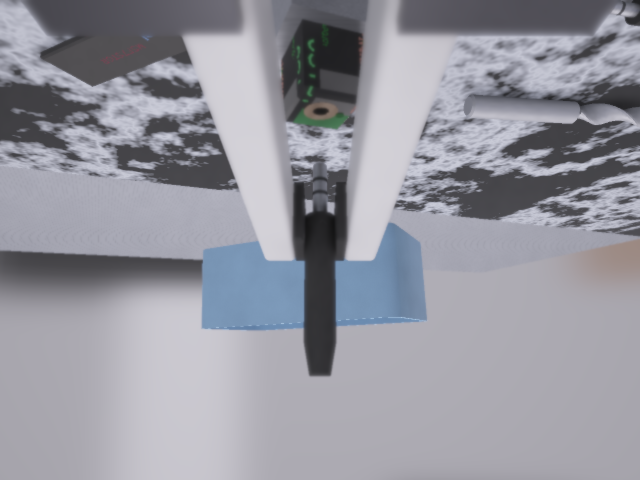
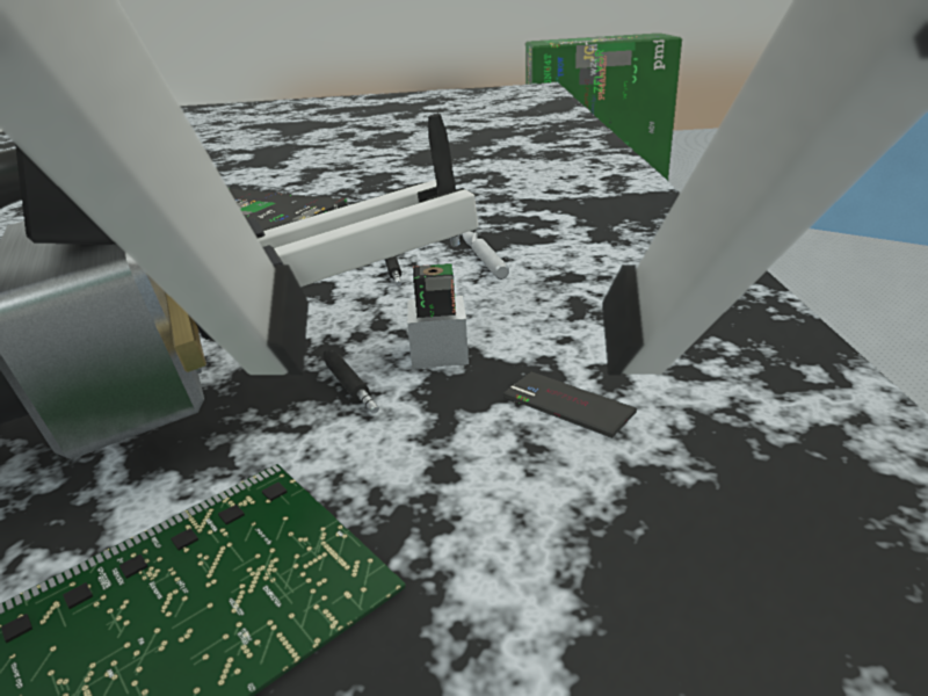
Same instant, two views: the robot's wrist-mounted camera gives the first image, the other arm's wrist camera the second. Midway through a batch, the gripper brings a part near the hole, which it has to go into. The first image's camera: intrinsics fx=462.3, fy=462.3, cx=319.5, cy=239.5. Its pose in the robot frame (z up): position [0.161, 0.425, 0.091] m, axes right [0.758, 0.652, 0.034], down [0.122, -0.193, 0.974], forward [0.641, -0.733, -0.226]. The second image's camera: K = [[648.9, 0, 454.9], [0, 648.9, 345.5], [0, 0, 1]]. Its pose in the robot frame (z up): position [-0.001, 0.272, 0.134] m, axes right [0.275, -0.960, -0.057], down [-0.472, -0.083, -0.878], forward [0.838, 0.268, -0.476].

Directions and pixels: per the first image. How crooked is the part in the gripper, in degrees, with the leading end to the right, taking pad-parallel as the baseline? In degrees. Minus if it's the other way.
0.0
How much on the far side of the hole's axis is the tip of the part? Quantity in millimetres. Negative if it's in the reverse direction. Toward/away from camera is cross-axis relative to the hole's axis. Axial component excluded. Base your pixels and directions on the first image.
10
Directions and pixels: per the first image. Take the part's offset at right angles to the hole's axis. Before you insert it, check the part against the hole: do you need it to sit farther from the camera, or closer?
Closer
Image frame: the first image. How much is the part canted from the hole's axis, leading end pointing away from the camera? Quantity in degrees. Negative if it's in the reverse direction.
6.7
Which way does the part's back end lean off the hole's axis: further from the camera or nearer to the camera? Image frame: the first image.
Nearer
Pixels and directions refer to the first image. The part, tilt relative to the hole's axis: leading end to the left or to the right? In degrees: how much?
Right, 1.8°
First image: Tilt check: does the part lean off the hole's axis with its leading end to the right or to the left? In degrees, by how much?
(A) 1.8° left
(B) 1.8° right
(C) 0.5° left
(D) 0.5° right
B
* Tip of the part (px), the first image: [320, 164]
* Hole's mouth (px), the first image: [320, 111]
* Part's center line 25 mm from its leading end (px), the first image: [320, 261]
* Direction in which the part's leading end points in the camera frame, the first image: [0.00, -0.94, 0.34]
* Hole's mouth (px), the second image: [433, 271]
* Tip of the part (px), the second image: [455, 245]
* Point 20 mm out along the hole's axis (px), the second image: [429, 222]
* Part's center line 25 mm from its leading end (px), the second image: [445, 184]
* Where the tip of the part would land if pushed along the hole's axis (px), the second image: [456, 266]
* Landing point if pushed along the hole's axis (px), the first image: [318, 131]
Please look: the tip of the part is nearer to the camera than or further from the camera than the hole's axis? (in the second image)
Further
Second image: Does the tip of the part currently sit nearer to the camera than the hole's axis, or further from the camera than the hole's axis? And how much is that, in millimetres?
Further, 3 mm
